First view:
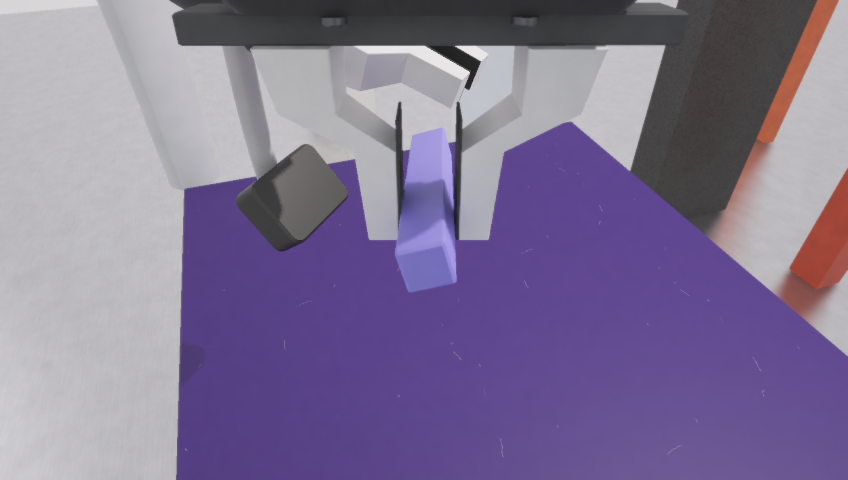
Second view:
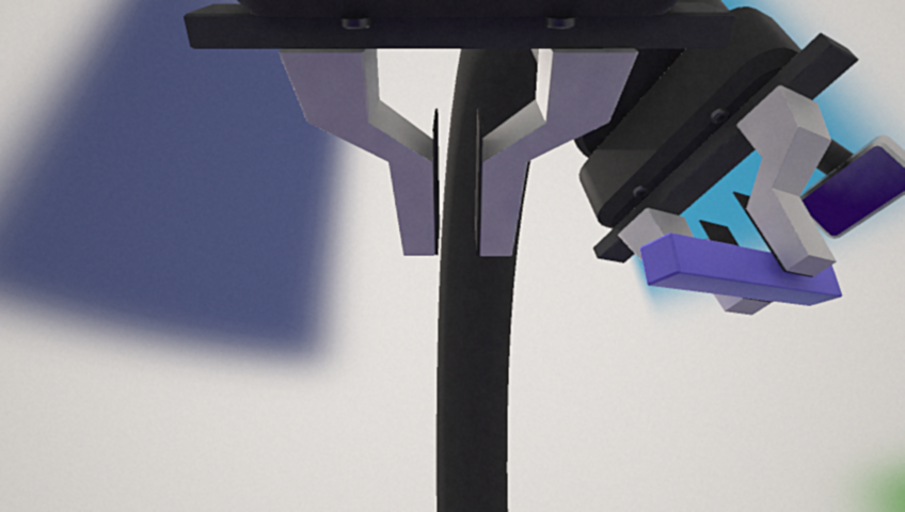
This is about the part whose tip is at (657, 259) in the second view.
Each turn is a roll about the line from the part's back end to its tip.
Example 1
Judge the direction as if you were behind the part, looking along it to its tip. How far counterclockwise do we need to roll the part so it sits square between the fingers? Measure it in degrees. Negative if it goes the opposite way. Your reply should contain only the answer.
-15
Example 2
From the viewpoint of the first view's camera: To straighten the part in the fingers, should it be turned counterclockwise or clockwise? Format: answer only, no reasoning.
Clockwise
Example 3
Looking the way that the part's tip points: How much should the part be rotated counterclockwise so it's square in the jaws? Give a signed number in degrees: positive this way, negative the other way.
-15
